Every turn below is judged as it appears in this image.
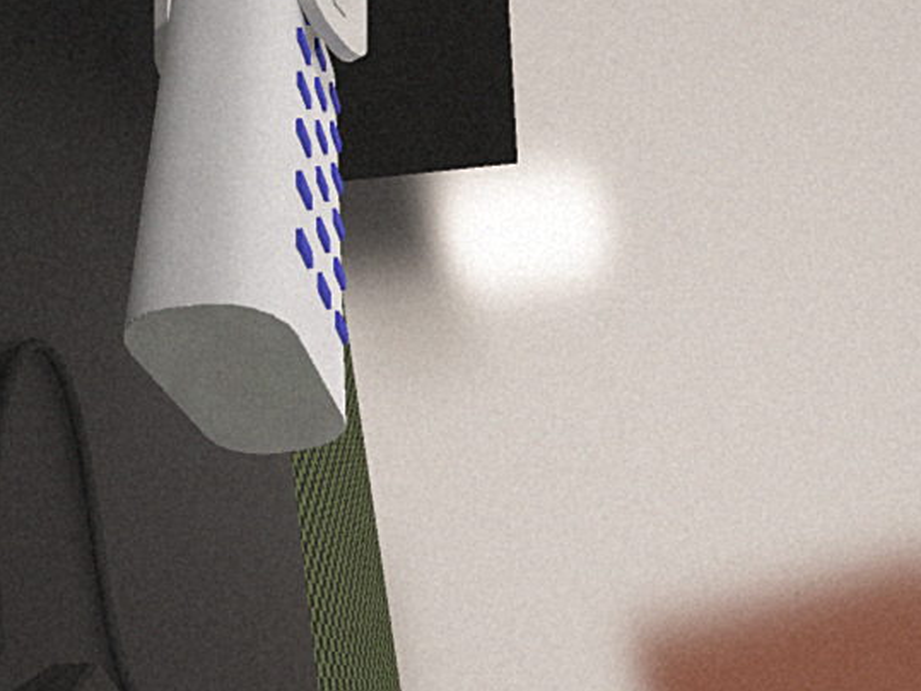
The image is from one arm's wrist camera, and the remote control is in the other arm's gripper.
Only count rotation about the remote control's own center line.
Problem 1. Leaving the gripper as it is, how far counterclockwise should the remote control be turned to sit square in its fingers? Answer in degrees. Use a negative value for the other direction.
24.9

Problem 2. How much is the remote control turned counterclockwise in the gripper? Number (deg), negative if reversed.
-24.9
